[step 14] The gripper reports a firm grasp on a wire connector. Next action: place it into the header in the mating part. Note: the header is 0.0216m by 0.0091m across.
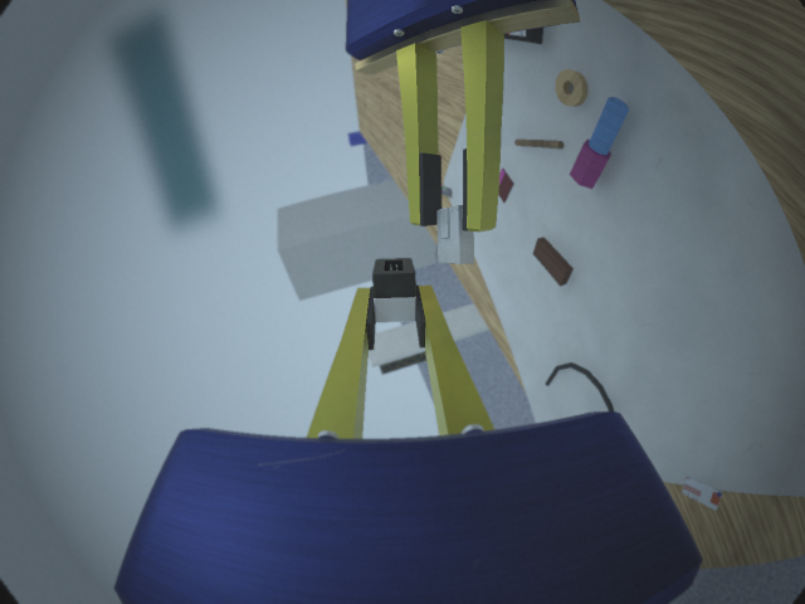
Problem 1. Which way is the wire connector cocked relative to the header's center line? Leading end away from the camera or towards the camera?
Towards
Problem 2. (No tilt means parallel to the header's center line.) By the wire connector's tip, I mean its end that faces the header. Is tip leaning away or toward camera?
toward
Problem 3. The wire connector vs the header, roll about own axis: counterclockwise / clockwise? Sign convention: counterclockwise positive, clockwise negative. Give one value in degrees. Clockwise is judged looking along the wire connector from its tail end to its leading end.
19
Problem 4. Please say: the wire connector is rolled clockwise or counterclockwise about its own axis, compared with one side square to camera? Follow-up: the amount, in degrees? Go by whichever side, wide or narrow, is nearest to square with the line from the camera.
Counterclockwise, 31 degrees
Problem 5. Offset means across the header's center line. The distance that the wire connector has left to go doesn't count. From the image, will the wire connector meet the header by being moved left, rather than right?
Yes
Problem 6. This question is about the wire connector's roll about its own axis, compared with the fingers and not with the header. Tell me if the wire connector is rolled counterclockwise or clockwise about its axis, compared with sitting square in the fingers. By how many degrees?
Clockwise, 25 degrees
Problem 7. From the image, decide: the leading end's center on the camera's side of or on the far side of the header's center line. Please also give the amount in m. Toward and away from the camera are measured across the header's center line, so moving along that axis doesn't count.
Hard to tell from this view: probably between 0.0090 m to the camera's side and 0.0020 m to the far side. I'd look again from closer, or from another side.
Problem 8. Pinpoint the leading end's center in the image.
[455, 263]
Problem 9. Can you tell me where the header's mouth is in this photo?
[393, 265]
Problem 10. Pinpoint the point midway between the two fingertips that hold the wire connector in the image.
[451, 227]
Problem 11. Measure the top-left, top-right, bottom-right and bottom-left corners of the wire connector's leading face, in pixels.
[437, 262], [452, 261], [475, 263], [459, 264]
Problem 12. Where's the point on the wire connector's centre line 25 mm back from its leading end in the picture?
[454, 211]
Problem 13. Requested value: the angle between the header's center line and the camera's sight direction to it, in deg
76 degrees
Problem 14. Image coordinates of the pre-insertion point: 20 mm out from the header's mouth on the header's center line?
[392, 225]
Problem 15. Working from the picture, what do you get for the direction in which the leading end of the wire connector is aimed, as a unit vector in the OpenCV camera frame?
[0.03, 0.99, 0.16]
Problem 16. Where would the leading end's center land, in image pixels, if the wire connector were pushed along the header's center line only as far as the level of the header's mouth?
[455, 267]
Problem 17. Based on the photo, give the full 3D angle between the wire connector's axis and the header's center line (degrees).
11 degrees
